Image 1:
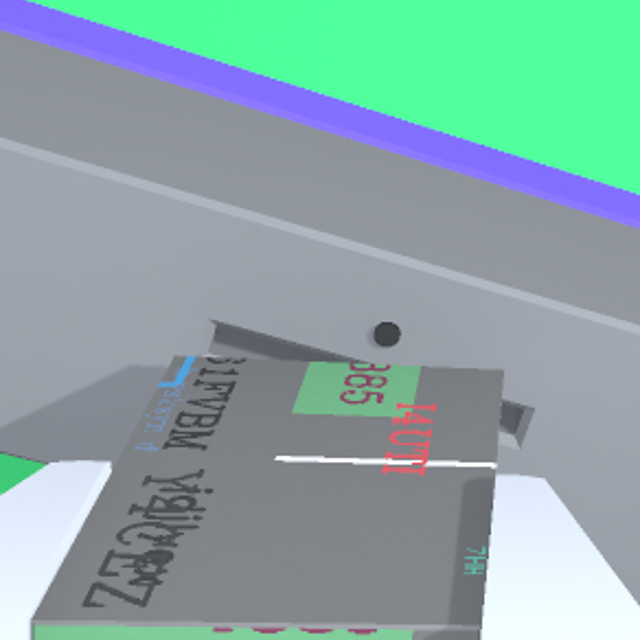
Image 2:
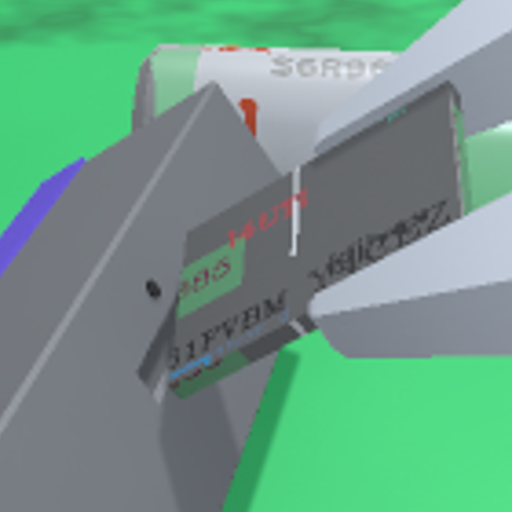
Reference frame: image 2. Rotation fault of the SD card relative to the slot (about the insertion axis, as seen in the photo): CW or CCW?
CCW
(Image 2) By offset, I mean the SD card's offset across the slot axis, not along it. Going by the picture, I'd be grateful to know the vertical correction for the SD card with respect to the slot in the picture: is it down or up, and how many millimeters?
Down, 1 mm
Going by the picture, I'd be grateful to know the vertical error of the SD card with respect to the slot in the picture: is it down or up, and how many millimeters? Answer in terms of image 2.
Up, 1 mm
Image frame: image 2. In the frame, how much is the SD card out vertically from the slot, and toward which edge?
1 mm, toward the top edge
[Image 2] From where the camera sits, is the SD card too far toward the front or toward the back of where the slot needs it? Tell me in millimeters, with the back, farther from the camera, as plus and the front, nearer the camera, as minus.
-3 mm
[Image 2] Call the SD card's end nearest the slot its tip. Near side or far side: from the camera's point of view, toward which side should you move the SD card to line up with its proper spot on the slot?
Far side
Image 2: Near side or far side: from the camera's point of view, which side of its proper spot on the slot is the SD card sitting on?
Near side
